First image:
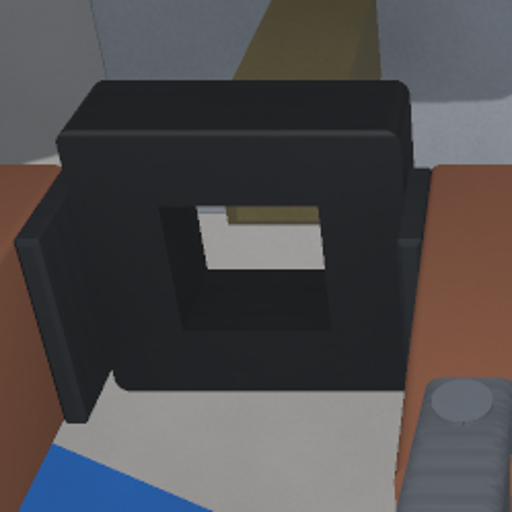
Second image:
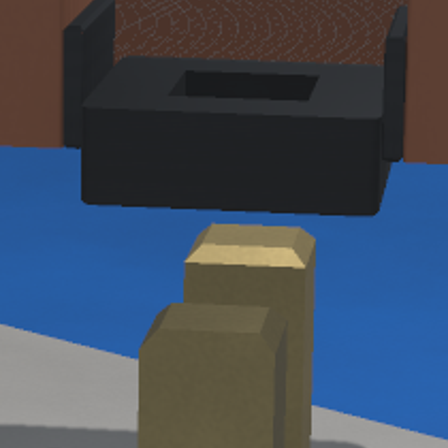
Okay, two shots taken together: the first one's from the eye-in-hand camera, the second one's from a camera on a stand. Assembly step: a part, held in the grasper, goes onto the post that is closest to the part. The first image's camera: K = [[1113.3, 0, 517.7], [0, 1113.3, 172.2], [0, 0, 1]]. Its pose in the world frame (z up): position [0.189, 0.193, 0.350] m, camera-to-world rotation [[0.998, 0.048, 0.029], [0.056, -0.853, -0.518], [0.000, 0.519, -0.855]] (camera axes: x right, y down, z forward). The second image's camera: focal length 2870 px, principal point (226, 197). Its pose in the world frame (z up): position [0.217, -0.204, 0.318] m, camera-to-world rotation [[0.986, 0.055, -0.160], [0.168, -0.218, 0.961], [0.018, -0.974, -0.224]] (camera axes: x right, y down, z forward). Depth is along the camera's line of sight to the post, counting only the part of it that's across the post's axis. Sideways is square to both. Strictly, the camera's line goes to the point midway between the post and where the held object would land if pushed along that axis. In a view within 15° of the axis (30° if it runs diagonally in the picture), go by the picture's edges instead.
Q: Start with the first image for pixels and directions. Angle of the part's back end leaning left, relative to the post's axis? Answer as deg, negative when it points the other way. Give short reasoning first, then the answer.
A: Leading end at (268, 212)
10 mm back along its center line: (250, 263)
If it were straight, that would be at (250, 263)
The difference has a component of 0.0 px left
At about 9.62 px/mm, that's 0.0 / 9.62 = 0.0 mm
Its back end leans asin(0.0 / 10) = 0° that way
So: 0
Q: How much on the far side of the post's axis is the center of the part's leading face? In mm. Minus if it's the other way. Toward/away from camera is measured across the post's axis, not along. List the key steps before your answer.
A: The first image: leading end at (268, 212), post at (277, 183)
The second image: leading end at (243, 179), post at (214, 317)
Let g be the gap along the axis, d the offset away from the first image's camera, and s the offset to the right in the first image
s ≈ 0.1 mm
In the first image it looks 3.4 mm out along the axis: 0.56 g + 0.83 d = 3.4
In the second image it looks 16.4 mm out along the axis: 0.96 g - 0.23 d - 0.13 s = 16.4
Solving: g = 15.6 mm, d = -6.4 mm
So: -6.4
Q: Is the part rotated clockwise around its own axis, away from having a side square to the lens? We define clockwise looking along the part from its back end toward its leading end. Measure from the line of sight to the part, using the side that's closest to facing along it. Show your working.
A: Across its leading end, its midline runs from (119, 212) to (417, 212)
Square to the camera, that would run from (120, 163) to (408, 257)
So it's rolled about 22° counterclockwise
So: no
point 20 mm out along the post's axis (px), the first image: (245, 276)
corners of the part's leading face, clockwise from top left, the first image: (90, 78), (409, 78), (423, 328), (145, 328)
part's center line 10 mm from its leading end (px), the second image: (245, 95)
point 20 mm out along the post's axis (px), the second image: (217, 150)
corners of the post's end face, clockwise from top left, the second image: (171, 302), (269, 307), (259, 333), (158, 328)
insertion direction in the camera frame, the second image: [-0.02, 0.97, 0.22]
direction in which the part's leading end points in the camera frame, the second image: [-0.02, 0.97, 0.22]
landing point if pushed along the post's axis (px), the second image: (241, 306)
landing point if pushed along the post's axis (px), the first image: (292, 144)
